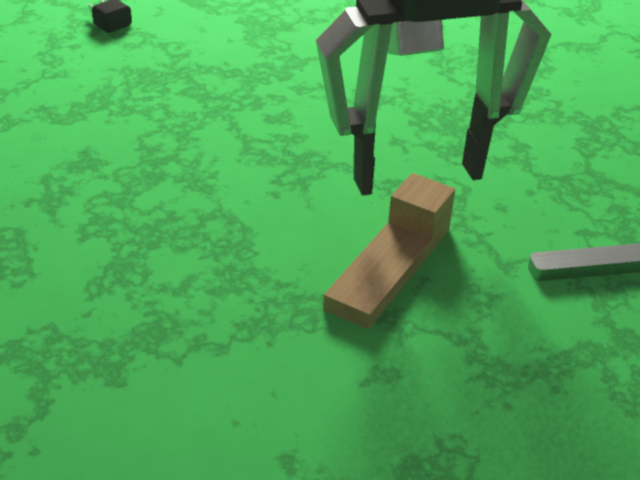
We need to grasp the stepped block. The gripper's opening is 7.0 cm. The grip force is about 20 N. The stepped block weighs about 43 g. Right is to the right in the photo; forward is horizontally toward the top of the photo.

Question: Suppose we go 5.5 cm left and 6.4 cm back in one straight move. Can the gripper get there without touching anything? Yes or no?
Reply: Yes
